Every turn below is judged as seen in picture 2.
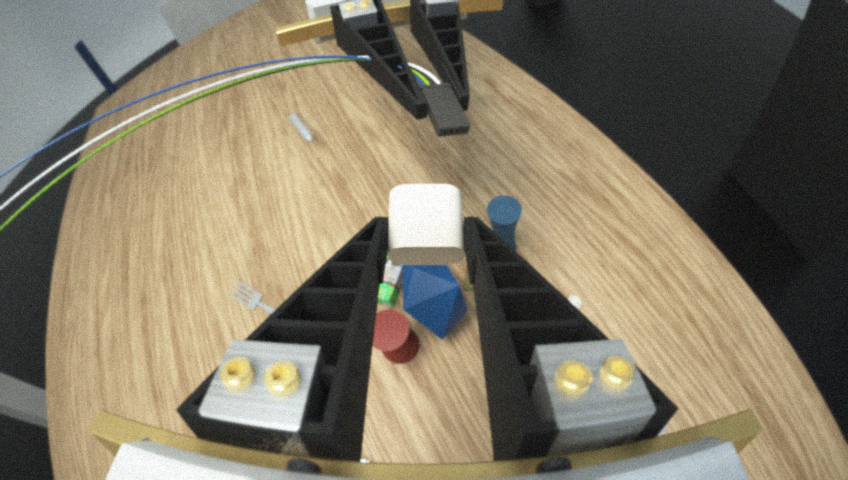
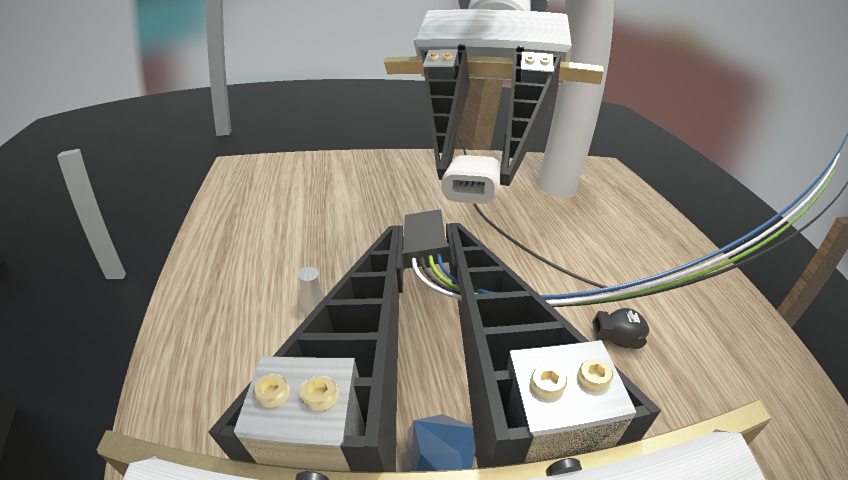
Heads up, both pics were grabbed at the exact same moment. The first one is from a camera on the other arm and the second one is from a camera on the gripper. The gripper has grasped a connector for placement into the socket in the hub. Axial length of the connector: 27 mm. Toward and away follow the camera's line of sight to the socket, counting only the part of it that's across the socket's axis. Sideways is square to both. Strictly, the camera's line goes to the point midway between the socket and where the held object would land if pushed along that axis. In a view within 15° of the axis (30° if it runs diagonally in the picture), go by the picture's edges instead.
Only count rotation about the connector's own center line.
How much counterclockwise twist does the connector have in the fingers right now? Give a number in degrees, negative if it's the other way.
7
